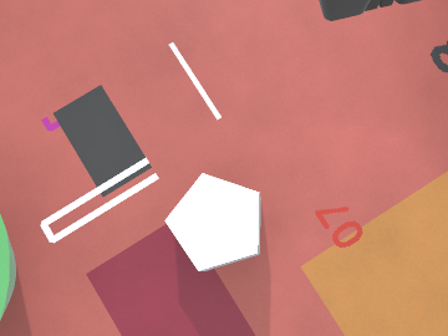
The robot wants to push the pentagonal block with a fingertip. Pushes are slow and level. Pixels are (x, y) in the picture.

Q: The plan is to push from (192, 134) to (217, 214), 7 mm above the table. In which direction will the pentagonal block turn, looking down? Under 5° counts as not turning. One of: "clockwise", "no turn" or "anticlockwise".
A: no turn
